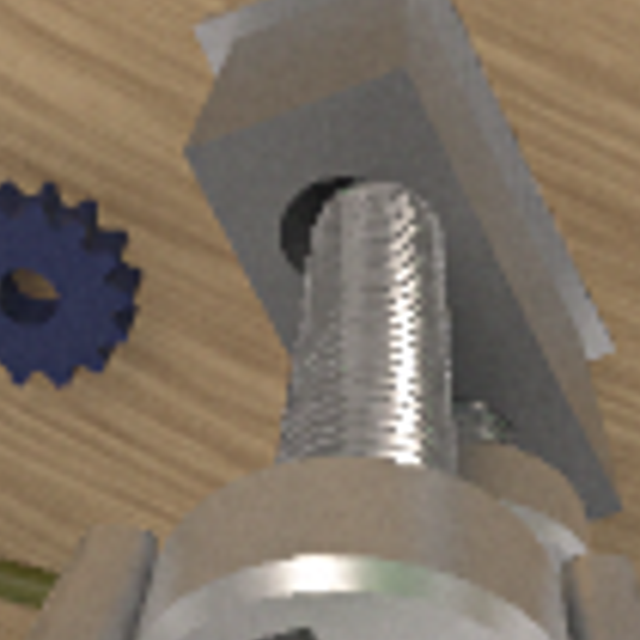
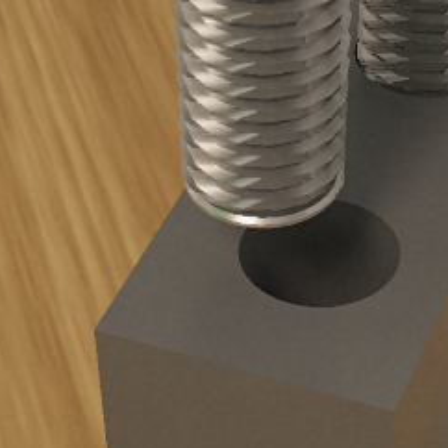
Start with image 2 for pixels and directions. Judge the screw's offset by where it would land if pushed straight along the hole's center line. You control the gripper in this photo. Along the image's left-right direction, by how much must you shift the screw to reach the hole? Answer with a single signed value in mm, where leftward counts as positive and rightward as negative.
-7.0 mm
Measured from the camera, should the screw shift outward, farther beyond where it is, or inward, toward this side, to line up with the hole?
Inward
